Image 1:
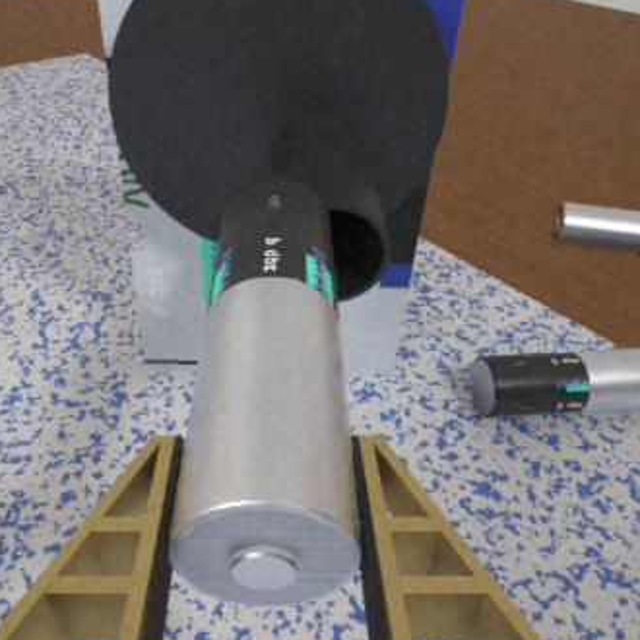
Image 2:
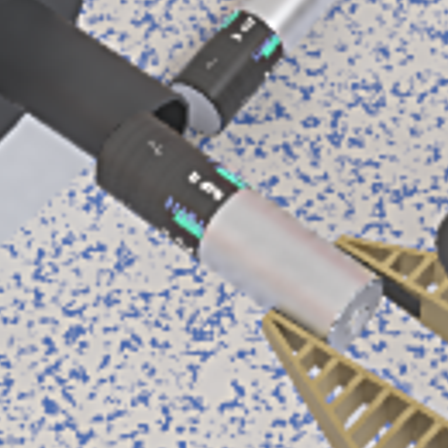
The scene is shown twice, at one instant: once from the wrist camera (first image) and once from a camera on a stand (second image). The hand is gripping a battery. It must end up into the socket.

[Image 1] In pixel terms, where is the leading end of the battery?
[276, 222]

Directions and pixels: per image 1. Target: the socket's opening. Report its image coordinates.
[331, 256]

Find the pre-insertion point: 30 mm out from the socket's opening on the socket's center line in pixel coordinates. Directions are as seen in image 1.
[345, 355]

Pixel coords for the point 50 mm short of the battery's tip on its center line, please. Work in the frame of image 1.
[269, 418]

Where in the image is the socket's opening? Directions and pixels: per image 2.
[157, 140]

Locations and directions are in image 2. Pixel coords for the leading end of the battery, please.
[123, 150]

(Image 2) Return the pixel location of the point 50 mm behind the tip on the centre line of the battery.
[287, 269]

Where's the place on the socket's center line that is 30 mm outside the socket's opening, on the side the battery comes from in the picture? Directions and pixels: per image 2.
[254, 205]

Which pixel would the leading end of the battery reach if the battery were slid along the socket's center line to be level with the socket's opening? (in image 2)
[122, 149]

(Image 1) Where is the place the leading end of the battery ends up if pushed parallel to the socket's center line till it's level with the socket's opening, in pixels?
[276, 221]

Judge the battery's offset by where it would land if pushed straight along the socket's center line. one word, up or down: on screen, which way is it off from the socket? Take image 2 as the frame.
down

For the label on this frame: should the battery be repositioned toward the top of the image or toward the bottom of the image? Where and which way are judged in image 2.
Top

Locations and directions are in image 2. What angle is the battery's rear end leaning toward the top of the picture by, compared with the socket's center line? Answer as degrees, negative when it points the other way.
-1.6

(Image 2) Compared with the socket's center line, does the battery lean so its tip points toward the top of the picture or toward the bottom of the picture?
Up

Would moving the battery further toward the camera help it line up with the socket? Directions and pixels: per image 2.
No

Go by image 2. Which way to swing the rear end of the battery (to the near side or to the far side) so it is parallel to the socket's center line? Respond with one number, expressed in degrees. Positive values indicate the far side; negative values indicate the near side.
-0.2
